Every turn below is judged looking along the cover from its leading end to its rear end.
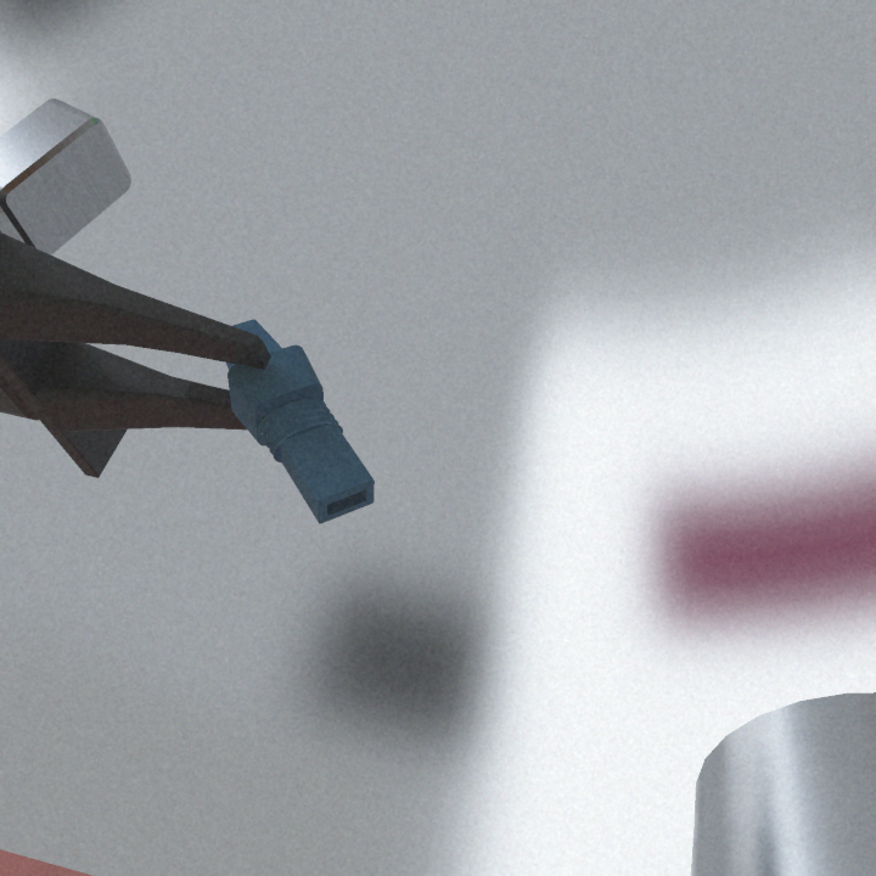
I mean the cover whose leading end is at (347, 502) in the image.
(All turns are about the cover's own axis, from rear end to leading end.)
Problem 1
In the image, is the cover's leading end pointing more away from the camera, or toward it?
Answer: Toward
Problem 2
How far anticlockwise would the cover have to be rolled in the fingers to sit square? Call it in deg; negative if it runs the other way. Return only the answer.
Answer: 15
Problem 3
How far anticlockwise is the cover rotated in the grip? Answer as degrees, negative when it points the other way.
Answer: -15
